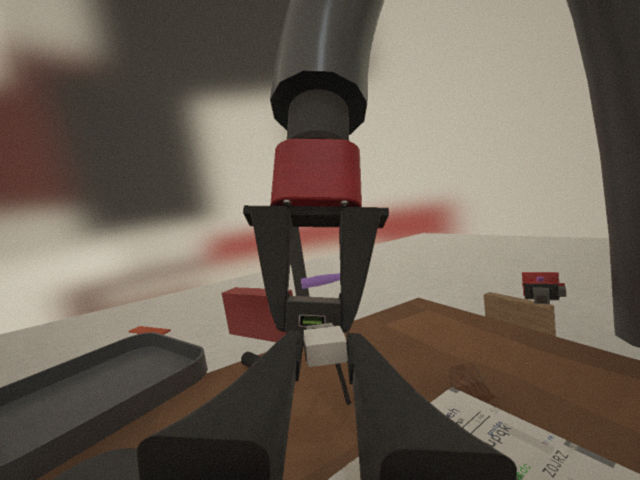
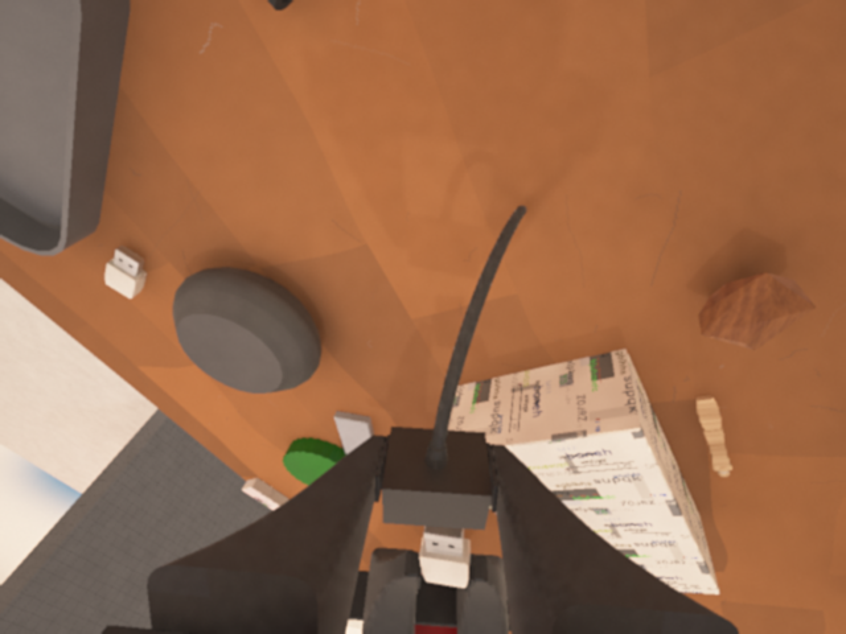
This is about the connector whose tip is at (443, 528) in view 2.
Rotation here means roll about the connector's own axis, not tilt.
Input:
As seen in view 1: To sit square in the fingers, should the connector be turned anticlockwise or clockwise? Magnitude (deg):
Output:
8° clockwise
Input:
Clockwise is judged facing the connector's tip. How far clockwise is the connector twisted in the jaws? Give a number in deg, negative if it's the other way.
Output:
8
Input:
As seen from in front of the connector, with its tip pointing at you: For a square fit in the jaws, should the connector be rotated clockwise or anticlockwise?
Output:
anticlockwise
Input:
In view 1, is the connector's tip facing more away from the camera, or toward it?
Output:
away
